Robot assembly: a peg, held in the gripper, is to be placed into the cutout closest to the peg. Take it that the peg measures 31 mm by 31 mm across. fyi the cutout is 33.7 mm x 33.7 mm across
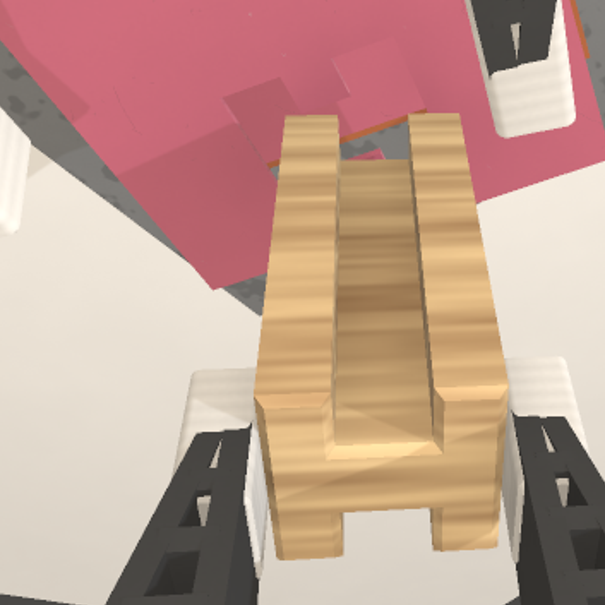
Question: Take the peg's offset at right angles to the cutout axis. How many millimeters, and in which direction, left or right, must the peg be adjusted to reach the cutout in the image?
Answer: 5.1 mm, left
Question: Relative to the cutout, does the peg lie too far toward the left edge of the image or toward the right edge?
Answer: It lies too far toward the right edge.
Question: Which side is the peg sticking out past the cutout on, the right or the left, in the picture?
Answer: right
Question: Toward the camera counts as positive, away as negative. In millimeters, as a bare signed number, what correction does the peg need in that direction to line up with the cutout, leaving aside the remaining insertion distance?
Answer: 4.7
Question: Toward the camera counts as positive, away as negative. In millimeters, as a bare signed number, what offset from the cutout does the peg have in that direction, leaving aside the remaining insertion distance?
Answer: -4.7
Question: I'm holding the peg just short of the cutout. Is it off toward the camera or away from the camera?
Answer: It's off away from the camera.
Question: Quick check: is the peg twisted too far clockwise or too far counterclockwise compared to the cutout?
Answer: clockwise
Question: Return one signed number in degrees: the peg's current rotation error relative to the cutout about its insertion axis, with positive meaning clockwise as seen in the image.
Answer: 20.5
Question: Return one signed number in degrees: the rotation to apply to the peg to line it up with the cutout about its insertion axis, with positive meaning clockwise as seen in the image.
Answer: -20.5
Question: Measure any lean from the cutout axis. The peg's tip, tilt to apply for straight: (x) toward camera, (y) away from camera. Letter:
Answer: x
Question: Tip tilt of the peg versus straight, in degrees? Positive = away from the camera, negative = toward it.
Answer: +13.1°
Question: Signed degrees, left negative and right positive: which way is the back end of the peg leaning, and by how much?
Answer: -3.1°
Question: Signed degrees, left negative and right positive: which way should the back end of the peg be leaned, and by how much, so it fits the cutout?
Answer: +3.1°
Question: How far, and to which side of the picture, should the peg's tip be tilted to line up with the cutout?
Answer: 3.1° to the left
